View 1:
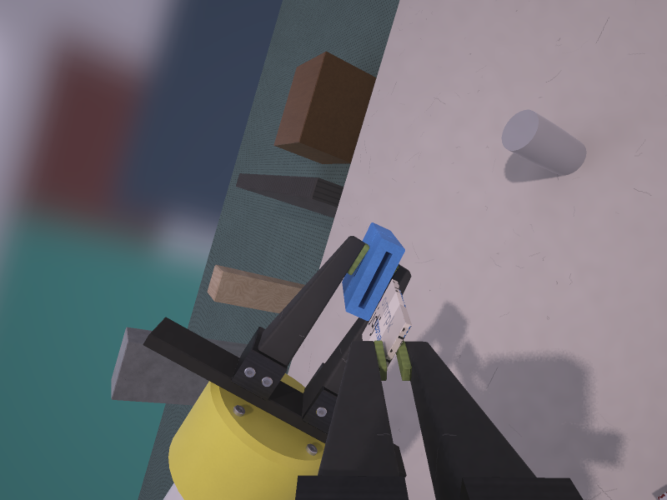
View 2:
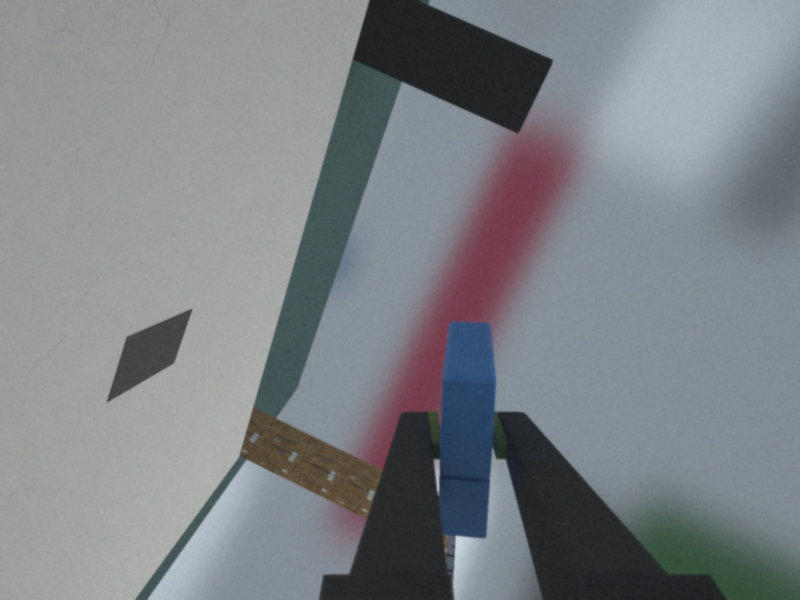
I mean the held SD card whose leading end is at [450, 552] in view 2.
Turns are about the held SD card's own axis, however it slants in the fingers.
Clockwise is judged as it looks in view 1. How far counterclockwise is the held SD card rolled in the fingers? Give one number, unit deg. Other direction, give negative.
-25
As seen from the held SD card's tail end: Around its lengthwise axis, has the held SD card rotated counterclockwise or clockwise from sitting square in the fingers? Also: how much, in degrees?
clockwise, 25 deg
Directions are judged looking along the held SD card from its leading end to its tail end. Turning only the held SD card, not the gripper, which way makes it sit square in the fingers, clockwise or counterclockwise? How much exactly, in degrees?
clockwise, 25 deg
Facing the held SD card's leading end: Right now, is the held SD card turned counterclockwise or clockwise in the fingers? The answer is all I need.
counterclockwise
